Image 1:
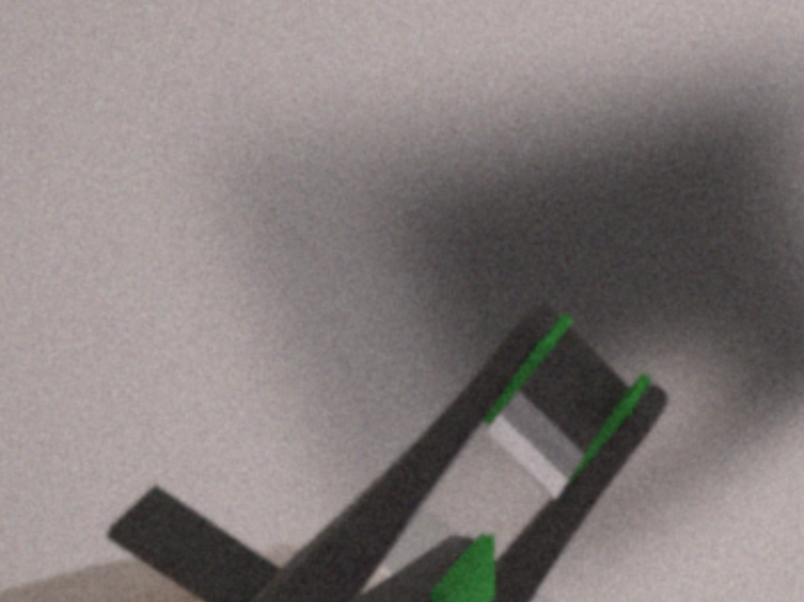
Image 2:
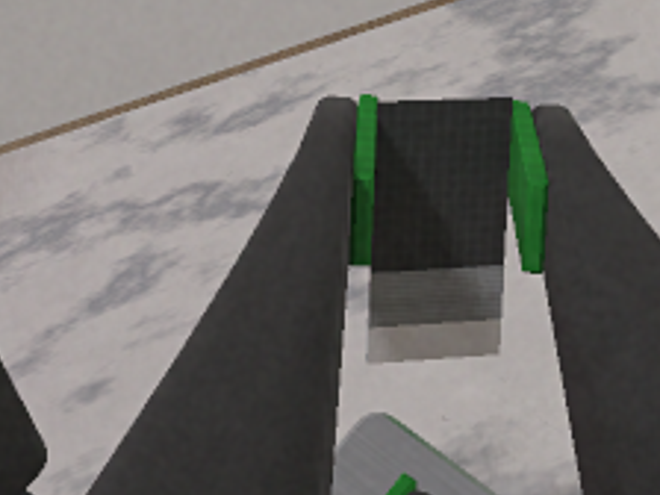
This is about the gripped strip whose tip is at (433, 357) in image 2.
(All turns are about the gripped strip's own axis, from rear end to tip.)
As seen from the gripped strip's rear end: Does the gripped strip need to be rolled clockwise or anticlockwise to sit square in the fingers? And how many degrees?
Clockwise, 13°
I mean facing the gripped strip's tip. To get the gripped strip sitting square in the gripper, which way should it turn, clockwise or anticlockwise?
Anticlockwise
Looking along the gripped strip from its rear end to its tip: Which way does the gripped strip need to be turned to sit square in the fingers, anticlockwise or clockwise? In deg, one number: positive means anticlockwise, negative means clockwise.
-13
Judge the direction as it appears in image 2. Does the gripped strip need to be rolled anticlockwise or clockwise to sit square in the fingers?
Clockwise
